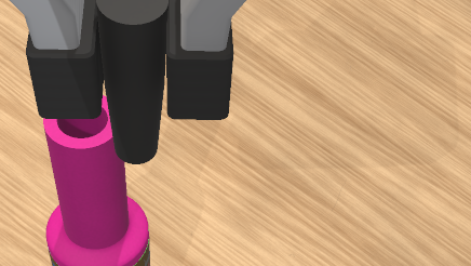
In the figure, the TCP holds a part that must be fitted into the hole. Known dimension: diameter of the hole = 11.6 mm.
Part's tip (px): (136, 147)
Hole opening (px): (82, 119)
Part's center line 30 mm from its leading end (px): (133, 42)
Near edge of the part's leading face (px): (138, 164)
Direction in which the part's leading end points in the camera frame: [-0.07, 0.51, 0.86]
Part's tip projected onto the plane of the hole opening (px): (137, 169)
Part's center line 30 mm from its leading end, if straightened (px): (130, 35)
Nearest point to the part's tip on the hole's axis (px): (79, 96)
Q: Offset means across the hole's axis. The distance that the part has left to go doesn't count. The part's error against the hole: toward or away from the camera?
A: Toward
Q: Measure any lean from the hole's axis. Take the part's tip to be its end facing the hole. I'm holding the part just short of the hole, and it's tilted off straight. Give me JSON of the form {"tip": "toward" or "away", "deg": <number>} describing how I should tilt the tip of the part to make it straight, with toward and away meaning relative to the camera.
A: {"tip": "toward", "deg": 3}
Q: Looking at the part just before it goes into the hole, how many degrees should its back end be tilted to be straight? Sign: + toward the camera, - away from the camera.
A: -3°
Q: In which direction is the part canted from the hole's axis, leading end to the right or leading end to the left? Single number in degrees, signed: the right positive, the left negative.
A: -1
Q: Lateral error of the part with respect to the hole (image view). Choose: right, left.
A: Right
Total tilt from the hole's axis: 4 deg
